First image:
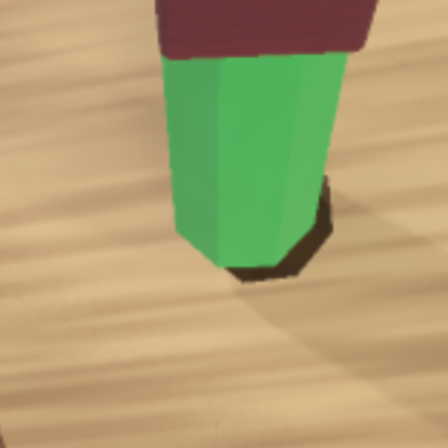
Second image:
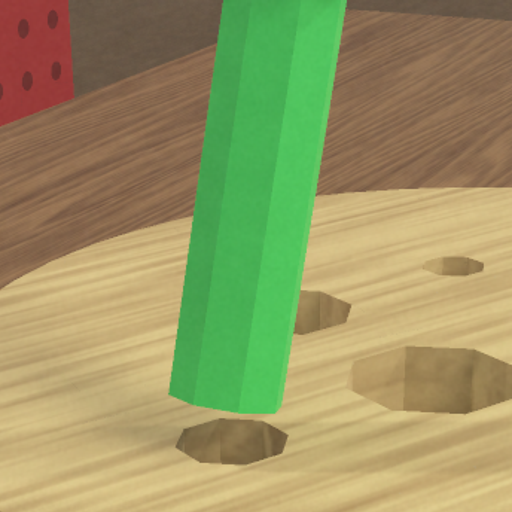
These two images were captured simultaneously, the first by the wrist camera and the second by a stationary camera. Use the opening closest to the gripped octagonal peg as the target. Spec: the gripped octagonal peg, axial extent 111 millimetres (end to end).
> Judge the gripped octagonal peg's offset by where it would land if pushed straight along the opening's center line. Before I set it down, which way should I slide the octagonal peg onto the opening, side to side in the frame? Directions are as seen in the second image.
Right

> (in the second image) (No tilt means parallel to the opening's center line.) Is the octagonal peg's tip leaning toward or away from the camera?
It's leaning toward the camera.

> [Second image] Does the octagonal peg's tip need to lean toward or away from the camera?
It needs to lean away from the camera.

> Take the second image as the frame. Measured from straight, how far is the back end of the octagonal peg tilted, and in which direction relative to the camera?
12°, away from the camera

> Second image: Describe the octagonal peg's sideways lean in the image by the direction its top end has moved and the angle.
Right, 9°

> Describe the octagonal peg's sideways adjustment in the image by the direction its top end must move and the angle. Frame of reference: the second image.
Left, 9°

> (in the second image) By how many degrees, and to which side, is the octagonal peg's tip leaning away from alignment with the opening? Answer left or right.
9 degrees, left

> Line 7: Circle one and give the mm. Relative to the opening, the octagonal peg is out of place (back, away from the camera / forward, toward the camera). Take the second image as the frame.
Forward, toward the camera, 1 mm

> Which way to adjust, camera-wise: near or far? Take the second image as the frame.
Far.
